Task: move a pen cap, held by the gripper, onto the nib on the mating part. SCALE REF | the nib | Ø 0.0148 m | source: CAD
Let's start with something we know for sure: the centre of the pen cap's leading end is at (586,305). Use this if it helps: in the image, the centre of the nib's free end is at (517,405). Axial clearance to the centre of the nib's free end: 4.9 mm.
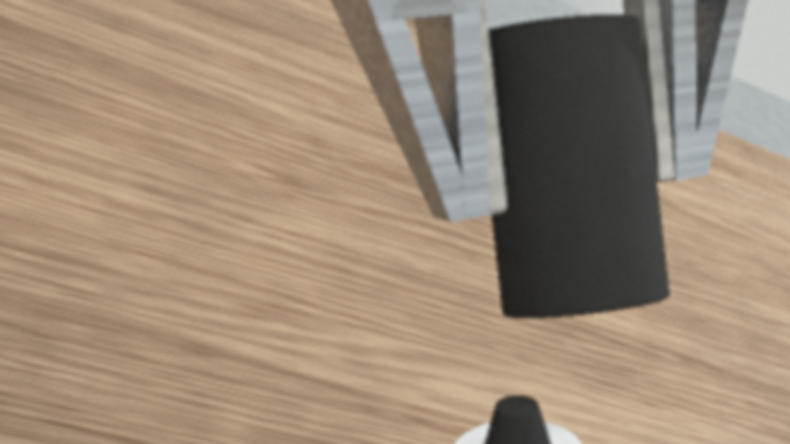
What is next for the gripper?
Tilt the pen cap's back end 6° right and 18° toward the camera, pivoting on its leading end. Shift the pen cap 7.2 mm left and 13.1 mm toward the camera. Then push it straight on.

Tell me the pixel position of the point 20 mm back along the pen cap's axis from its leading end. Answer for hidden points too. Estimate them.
(565,122)

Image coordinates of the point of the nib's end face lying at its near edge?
(516,416)

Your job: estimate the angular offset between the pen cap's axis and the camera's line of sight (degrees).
84

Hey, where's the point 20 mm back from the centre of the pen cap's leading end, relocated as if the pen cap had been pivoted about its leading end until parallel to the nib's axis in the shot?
(587,128)

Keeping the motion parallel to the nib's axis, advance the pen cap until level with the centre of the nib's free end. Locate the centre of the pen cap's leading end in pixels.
(585,347)
